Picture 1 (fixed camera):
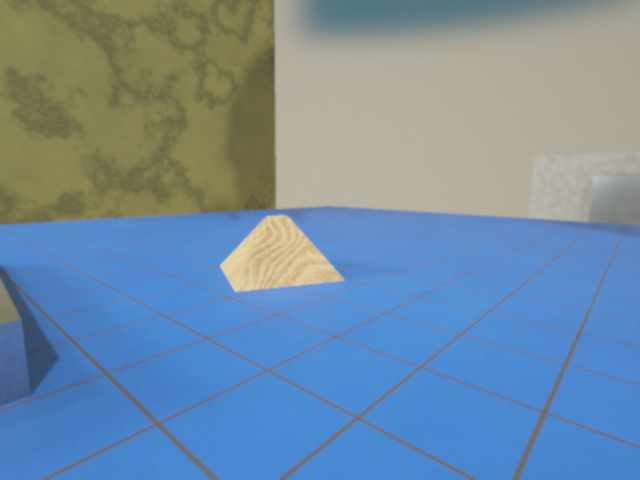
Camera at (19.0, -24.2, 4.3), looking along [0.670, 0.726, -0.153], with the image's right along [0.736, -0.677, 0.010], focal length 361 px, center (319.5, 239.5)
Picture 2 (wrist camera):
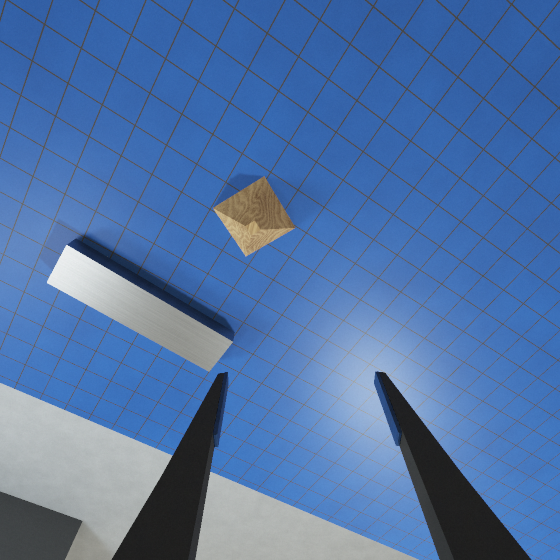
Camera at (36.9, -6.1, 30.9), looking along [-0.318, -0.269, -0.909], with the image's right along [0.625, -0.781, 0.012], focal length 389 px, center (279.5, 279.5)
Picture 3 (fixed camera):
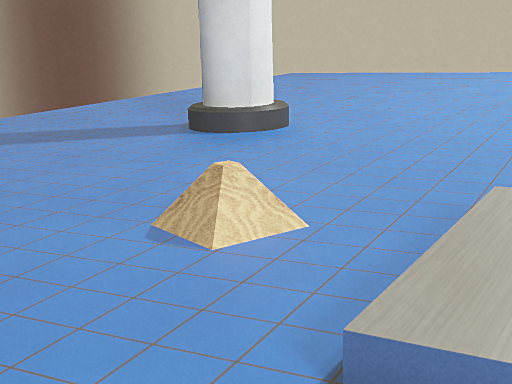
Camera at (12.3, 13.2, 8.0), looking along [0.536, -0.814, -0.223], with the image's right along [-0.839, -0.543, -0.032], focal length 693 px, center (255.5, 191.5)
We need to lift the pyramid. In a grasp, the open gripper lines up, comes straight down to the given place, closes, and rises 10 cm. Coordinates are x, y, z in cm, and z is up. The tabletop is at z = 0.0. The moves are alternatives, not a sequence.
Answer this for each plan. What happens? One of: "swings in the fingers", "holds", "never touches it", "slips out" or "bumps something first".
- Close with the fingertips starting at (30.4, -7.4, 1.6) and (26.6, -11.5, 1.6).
slips out
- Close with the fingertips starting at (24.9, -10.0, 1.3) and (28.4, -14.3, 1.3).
never touches it
